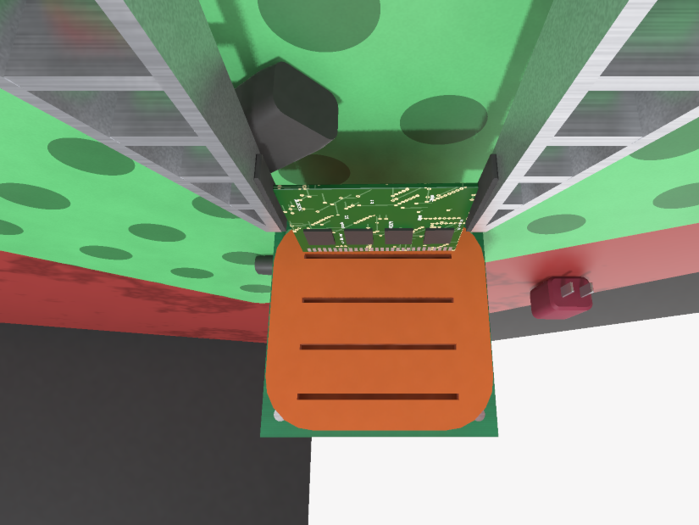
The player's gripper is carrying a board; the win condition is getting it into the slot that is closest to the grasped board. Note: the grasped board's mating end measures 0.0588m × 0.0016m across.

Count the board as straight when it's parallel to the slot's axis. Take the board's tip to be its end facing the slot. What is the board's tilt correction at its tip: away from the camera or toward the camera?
The tip needs 2° away from the camera.
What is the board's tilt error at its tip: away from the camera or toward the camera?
The tip is off by 2° toward the camera.
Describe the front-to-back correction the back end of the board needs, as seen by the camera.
Leaning toward the camera
